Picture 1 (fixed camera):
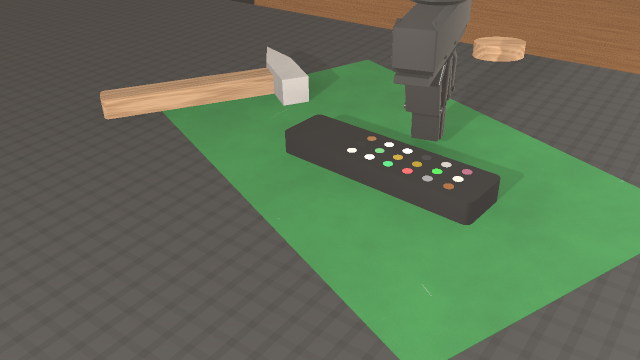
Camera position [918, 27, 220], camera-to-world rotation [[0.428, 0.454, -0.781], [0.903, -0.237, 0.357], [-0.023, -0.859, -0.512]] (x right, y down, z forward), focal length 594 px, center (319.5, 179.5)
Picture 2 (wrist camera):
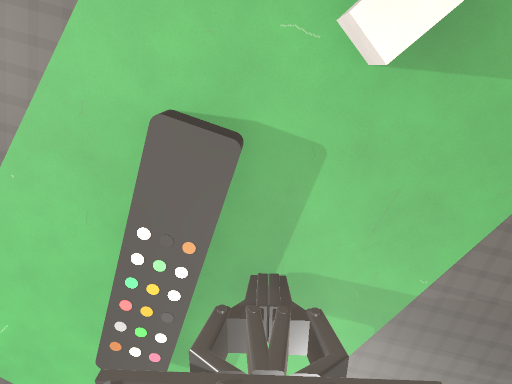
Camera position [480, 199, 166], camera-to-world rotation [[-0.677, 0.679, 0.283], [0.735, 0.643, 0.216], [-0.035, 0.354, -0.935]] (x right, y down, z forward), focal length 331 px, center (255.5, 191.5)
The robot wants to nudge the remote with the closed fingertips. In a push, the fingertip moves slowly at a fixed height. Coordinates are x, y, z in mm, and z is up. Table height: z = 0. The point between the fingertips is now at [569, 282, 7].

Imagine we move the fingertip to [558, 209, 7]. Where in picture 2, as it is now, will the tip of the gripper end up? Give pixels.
[180, 198]

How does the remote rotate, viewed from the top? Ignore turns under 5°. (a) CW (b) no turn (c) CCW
c
